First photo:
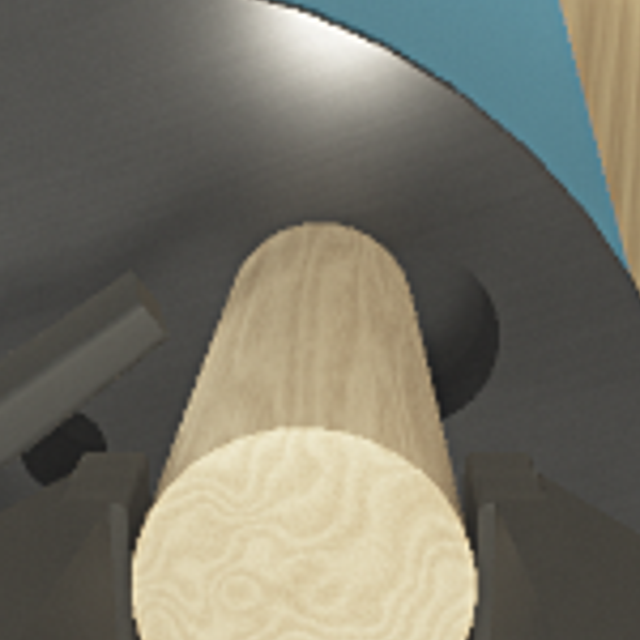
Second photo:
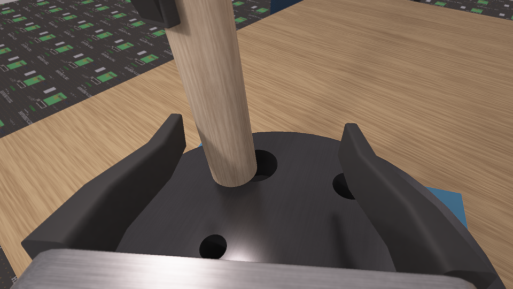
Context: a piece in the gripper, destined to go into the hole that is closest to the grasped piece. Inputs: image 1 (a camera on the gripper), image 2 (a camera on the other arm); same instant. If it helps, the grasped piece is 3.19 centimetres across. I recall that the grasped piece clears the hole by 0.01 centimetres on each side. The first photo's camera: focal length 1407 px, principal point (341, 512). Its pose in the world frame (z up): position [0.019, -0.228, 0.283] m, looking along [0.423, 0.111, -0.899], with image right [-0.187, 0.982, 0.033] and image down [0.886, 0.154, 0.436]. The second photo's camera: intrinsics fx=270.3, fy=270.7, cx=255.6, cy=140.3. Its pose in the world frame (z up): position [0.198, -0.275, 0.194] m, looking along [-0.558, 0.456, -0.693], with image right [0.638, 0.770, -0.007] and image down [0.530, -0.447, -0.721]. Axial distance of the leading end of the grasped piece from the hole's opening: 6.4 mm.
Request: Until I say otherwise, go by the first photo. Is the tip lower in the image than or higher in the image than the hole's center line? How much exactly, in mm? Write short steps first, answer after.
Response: Tip at (321, 316), hole at (409, 339)
Gap along the axis ≈ 6.4 mm
Pushed straight in, it lands at (321, 308)
Its miss has a component of 31.4 px up in the image
Scale that way ≈ 5.53 px/mm
Offset = 31.4 / 5.53 = 5.7 mm
Final answer: Higher, 5.7 mm
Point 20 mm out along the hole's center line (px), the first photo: (415, 367)
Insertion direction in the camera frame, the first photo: [0.00, -0.34, 0.94]
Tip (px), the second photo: (234, 168)
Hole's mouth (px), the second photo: (255, 164)
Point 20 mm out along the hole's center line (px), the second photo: (252, 144)
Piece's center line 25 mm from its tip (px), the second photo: (228, 142)
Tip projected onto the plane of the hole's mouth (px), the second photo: (235, 174)
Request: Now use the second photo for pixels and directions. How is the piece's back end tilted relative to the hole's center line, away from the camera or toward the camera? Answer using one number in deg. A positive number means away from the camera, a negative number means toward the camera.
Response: 0
